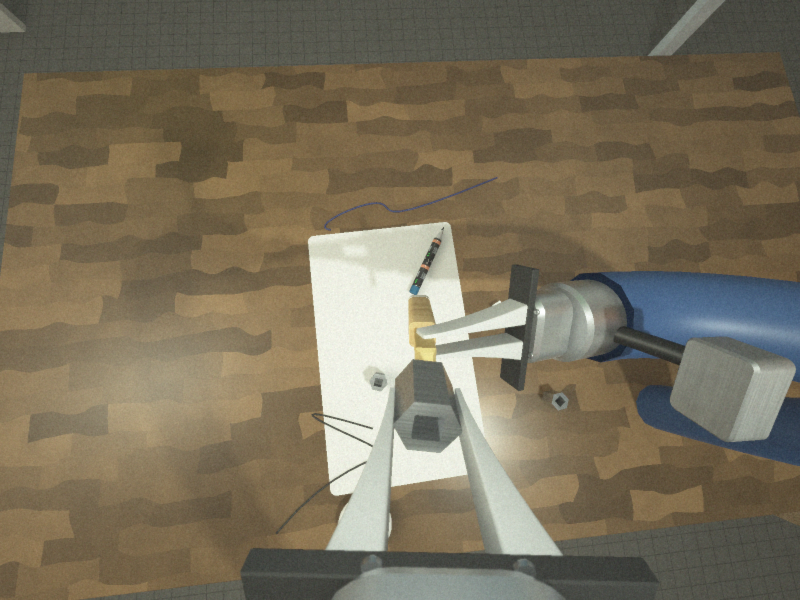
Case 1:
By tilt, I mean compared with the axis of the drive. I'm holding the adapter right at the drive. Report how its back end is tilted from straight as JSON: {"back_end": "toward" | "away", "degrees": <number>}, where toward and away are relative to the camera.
{"back_end": "away", "degrees": 5}
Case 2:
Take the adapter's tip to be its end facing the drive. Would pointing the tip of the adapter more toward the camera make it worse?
Yes
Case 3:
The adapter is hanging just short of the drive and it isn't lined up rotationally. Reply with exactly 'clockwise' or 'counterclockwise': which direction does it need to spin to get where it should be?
counterclockwise
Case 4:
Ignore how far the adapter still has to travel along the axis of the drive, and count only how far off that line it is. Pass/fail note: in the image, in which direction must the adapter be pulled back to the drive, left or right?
Right
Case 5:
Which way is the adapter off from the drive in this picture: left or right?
left
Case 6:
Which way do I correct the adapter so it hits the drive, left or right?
right
